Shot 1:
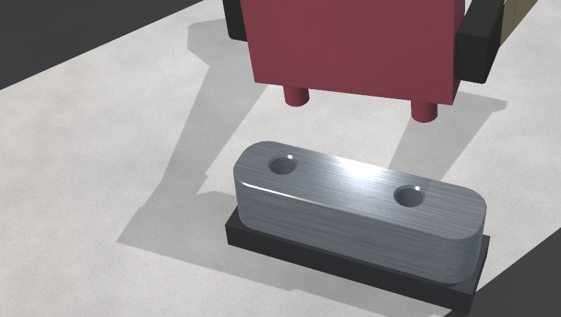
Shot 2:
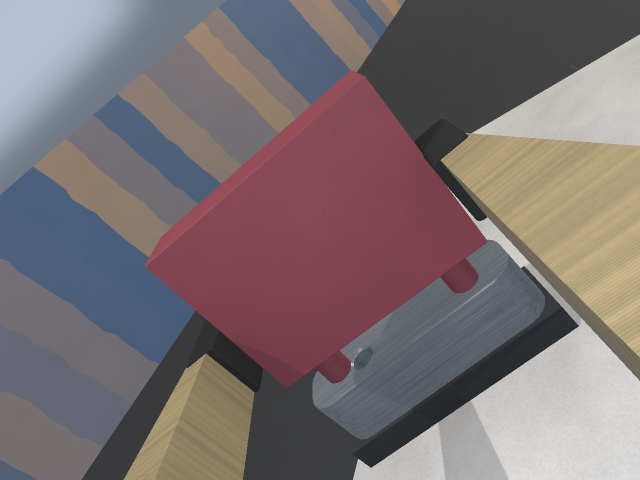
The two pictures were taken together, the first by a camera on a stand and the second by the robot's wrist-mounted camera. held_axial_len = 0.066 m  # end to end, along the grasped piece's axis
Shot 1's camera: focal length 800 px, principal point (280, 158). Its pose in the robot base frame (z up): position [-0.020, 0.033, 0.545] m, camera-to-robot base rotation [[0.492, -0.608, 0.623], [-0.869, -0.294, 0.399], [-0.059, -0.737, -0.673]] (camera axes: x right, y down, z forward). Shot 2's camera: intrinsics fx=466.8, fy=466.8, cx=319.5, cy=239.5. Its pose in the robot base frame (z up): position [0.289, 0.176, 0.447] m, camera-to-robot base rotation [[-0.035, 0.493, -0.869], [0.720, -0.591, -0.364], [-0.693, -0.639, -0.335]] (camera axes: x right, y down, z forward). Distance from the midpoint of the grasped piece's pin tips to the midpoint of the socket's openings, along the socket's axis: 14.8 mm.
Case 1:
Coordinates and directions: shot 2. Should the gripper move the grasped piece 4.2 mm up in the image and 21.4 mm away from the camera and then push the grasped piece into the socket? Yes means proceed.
No. Swing the grasped piece's rear end 4.0° down in the image, pivoting on its leading end. Twist it 2.8° clockwise, as seen from its rear end. Then make that move, and push it straight in.

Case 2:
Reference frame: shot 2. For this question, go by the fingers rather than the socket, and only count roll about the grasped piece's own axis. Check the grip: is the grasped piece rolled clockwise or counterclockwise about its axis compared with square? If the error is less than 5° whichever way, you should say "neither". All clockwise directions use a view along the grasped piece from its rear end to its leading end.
neither

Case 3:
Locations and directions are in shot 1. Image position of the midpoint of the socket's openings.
(344, 179)

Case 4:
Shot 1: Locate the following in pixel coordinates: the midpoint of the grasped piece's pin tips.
(359, 107)

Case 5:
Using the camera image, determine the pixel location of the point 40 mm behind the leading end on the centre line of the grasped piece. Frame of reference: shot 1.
(351, 8)

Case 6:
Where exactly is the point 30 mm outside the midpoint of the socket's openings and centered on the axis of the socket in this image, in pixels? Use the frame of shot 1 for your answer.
(343, 112)

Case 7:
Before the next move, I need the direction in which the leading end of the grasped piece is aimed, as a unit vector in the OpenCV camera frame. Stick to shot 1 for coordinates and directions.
[0.13, 0.76, 0.64]

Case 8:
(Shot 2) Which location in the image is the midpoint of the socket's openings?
(410, 320)

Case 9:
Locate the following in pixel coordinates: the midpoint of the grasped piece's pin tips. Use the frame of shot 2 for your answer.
(401, 328)

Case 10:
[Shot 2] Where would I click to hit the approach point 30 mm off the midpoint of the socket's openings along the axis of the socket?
(353, 267)

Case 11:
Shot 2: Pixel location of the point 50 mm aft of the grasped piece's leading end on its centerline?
(291, 211)

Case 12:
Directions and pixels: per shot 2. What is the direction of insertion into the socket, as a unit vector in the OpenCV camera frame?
[0.69, 0.64, 0.33]

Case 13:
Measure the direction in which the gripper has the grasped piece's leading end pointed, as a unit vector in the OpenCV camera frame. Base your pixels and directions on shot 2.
[0.64, 0.68, 0.36]

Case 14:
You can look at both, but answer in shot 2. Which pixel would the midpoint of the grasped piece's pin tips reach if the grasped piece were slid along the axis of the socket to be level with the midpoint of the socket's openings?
(431, 356)

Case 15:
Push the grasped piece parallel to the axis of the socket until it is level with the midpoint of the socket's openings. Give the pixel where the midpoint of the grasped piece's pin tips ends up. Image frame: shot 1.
(358, 139)
